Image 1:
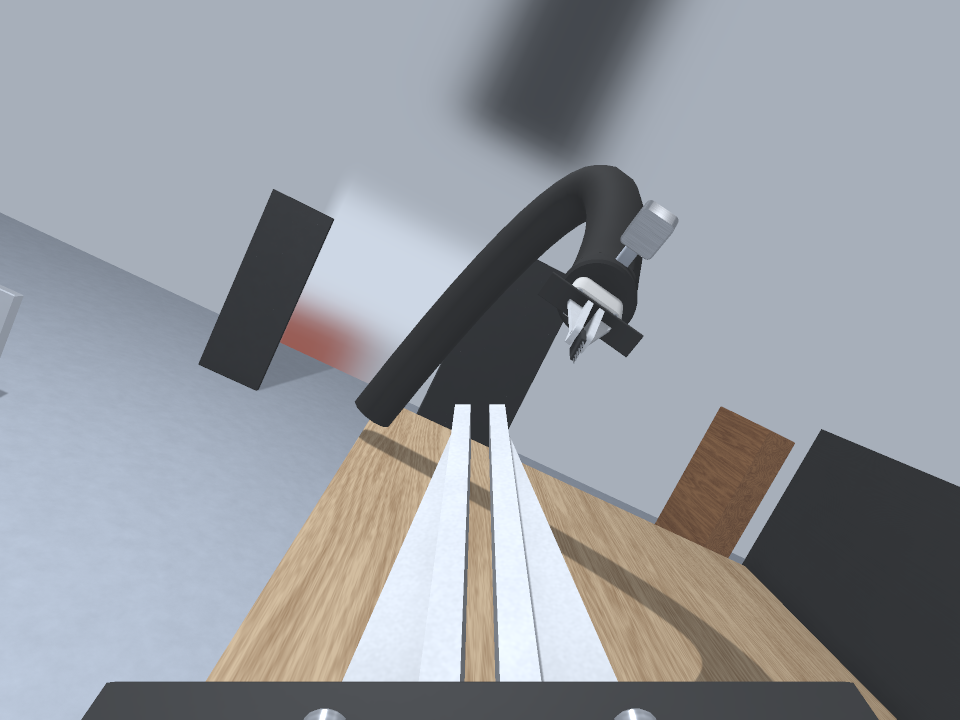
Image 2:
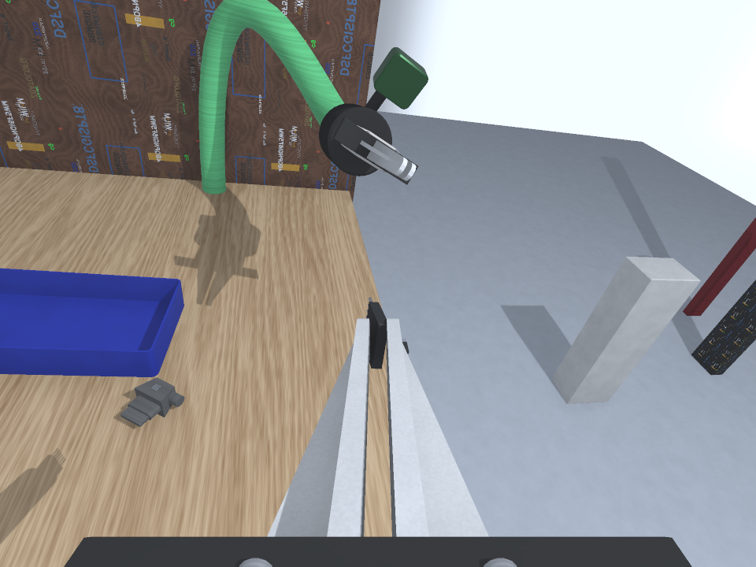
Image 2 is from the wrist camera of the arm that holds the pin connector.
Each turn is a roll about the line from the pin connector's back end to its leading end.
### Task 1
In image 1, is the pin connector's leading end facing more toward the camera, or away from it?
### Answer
toward

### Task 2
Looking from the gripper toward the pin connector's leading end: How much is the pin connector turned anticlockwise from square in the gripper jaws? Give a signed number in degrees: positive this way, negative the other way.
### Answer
-8
